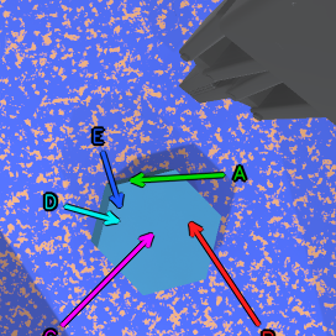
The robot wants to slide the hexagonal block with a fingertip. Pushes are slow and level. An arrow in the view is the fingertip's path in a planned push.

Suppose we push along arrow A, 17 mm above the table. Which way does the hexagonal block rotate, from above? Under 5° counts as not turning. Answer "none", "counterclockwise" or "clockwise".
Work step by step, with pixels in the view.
The push goes from (222, 174) to (132, 180).
In the view, it goes mostly left.
The center of mass is at (153, 228).
The push's line passes above the center of mass.
Pushing left, above the center of mass, turns it counterclockwise.
Answer: counterclockwise
